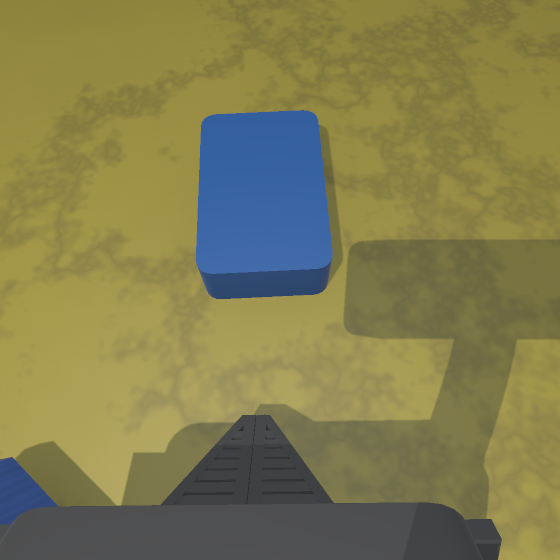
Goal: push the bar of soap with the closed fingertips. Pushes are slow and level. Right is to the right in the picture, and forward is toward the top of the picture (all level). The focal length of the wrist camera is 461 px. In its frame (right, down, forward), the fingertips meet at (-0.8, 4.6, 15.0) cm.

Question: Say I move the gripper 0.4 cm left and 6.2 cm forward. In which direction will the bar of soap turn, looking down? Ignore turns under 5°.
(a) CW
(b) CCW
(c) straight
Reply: c
